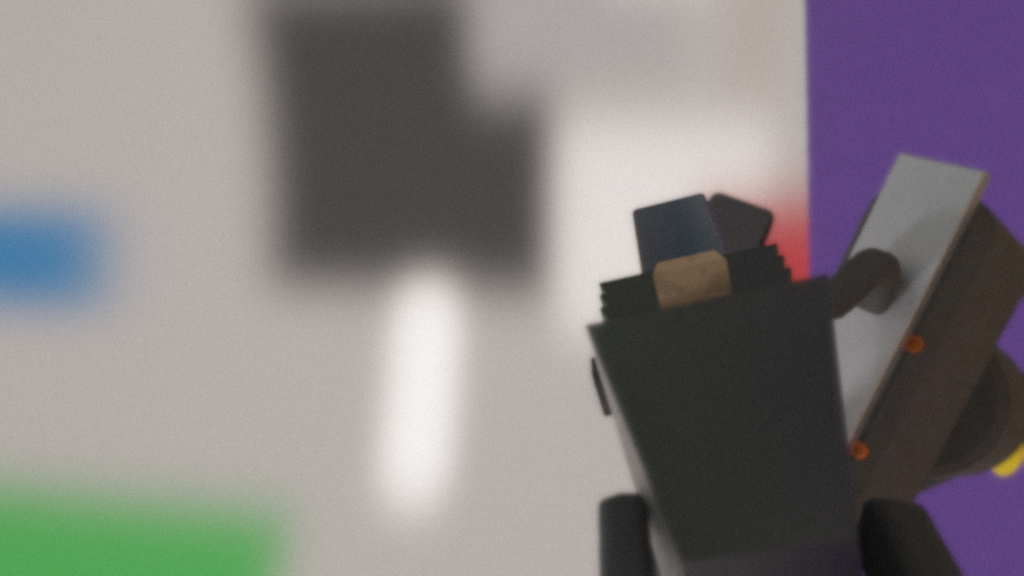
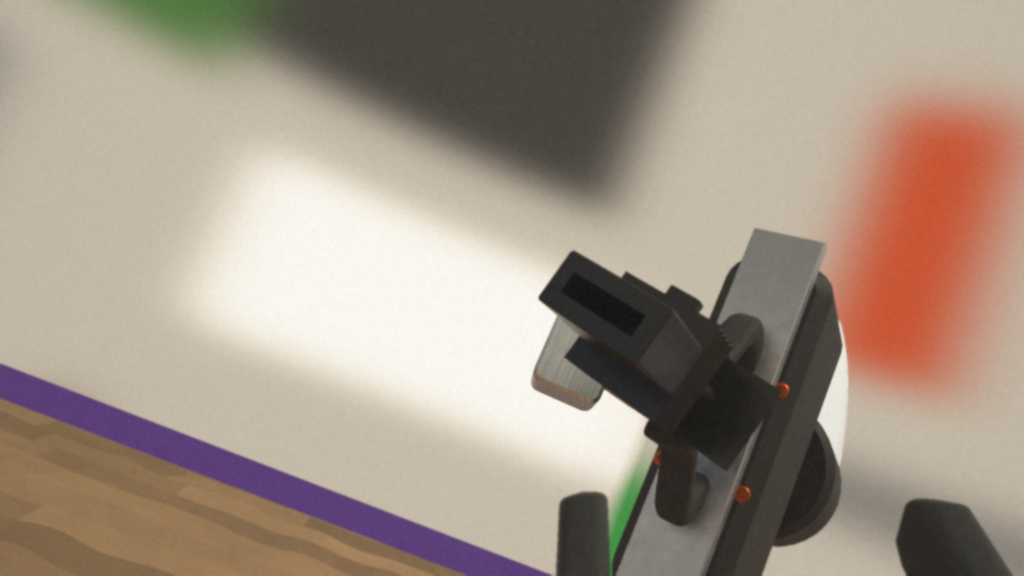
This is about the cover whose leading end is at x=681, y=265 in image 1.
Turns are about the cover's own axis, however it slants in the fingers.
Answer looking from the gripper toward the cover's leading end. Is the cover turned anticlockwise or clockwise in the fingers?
anticlockwise

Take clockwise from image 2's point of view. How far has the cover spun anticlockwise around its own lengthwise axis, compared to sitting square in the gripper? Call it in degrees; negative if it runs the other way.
-13

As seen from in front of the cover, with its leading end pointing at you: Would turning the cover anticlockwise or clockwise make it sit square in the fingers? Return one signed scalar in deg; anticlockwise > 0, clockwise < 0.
13

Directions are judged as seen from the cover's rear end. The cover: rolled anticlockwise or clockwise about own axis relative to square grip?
anticlockwise

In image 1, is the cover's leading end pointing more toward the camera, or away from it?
away
